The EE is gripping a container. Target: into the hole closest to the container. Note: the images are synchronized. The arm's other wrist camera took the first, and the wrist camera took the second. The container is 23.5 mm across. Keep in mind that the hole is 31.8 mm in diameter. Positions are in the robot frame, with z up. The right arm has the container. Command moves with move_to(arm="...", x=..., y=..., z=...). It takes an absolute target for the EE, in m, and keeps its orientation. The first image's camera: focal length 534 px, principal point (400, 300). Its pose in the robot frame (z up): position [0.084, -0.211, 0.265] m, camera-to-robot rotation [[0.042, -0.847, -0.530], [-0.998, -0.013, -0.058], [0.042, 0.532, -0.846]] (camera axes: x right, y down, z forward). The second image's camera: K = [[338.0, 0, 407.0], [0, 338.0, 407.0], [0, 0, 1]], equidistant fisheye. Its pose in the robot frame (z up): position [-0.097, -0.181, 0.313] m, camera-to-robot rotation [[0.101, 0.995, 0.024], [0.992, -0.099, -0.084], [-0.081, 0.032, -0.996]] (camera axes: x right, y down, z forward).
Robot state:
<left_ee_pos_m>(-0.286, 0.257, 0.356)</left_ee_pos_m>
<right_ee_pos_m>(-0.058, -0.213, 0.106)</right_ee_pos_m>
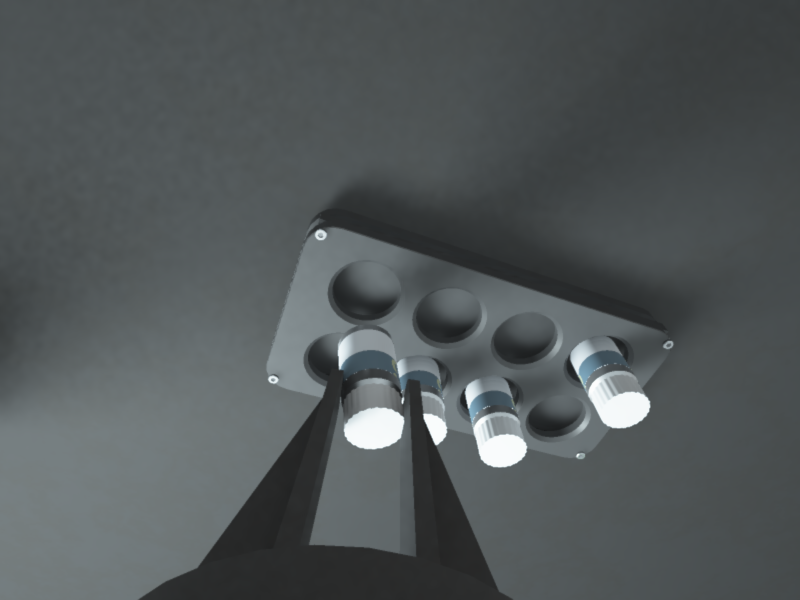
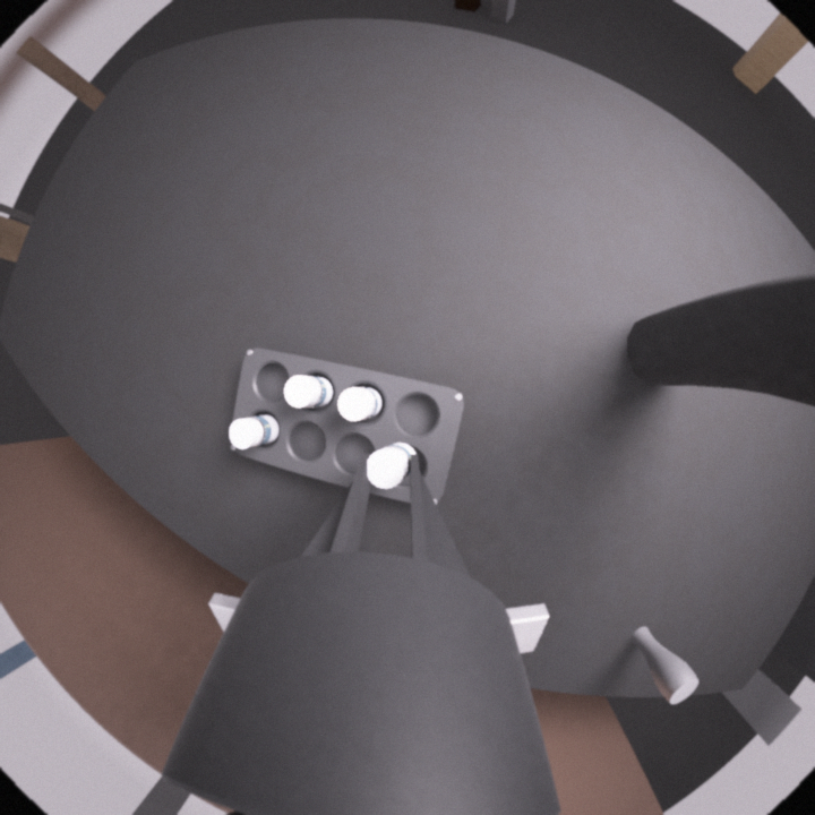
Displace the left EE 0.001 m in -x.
move_to(arm="left", x=-0.287, y=0.257, z=0.356)

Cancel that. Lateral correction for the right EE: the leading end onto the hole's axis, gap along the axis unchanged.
move_to(arm="right", x=-0.047, y=-0.213, z=0.106)
